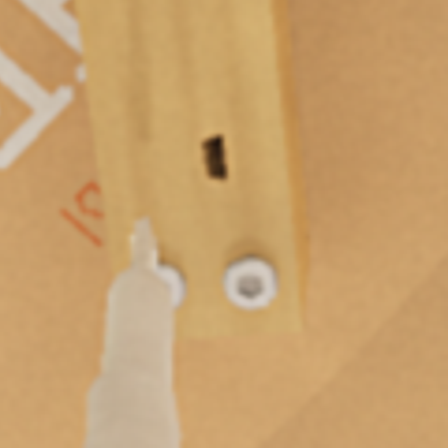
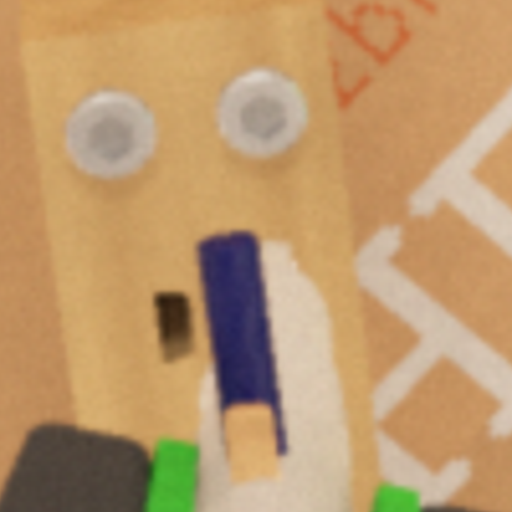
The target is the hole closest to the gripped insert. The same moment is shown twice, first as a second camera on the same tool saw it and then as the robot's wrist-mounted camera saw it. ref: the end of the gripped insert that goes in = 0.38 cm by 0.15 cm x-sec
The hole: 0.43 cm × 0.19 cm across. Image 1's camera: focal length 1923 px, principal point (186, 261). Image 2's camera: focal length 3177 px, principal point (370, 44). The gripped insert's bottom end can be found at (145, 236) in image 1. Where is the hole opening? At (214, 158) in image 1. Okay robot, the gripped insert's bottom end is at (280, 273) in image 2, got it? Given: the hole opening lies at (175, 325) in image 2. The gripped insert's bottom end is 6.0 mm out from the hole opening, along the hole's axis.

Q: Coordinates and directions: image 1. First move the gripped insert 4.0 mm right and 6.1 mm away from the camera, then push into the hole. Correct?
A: Not yet. That move goes the wrong way. Swing the gripped insert's rear end 6.1 degrees left and 3.5 degrees towards the camera, pivoting on its leading end. Shift the gripped insert 4.0 mm right and 6.1 mm towards the camera. Then guide it straight in.
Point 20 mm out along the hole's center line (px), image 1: (192, 253)
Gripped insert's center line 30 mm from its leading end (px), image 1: (133, 439)
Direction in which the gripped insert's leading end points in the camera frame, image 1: [0.01, -0.49, 0.87]
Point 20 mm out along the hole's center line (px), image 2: (195, 469)
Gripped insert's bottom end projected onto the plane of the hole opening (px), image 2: (271, 236)
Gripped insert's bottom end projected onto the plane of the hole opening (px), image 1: (153, 208)
